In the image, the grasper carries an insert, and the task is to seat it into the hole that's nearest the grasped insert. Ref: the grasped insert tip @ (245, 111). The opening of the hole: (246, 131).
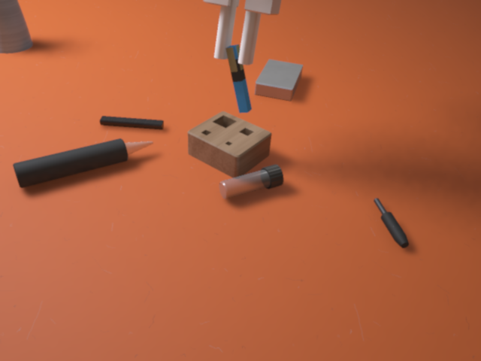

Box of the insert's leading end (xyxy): [239, 109, 251, 113]
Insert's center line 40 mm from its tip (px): (235, 59)
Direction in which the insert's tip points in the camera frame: [0.20, 0.88, 0.44]
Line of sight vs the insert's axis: 73 degrees
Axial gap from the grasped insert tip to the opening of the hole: 20.3 mm
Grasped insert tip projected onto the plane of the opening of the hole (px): (244, 133)
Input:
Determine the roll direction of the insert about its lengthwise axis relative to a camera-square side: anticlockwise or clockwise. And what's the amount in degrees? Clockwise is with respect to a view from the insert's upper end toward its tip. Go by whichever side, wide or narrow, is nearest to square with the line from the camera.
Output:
Can't tell exactly from this view: probably between 50 degrees clockwise and 4 degrees clockwise. I'd look again from closer, or from another side.
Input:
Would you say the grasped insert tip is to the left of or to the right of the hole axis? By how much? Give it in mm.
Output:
Left, 2.0 mm
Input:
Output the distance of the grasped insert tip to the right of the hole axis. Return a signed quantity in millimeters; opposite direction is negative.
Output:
-2.0
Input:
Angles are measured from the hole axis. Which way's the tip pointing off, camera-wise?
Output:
Toward the camera.
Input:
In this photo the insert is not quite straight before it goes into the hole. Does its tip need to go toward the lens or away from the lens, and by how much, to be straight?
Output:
Away from the lens, 11°
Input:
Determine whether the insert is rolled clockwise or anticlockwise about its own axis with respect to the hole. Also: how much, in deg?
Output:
Can't tell exactly from this view: somewhere between 11 degrees clockwise and 36 degrees anticlockwise. I'd look again from closer, or from another side.
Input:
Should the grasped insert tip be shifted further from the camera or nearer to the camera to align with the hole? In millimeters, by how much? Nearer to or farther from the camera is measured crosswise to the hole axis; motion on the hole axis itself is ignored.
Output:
Further, 2.6 mm
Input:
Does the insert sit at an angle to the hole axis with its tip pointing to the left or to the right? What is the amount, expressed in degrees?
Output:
Right, 15 degrees
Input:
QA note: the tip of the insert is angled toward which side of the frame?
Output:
Right
